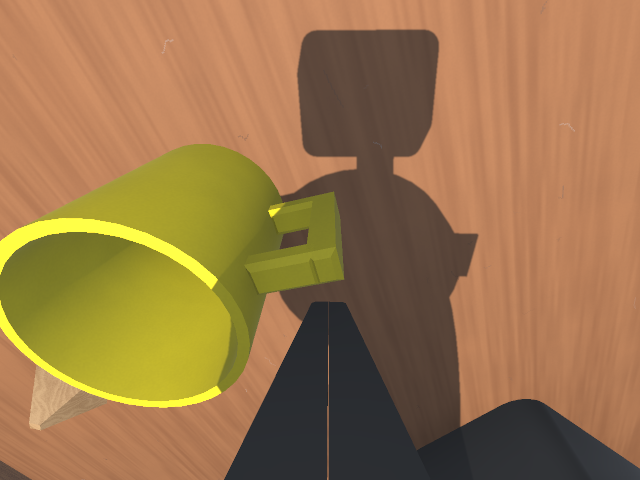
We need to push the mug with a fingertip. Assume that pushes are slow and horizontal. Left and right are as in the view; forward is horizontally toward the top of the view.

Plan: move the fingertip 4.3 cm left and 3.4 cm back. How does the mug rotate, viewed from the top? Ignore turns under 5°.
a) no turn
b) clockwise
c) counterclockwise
b
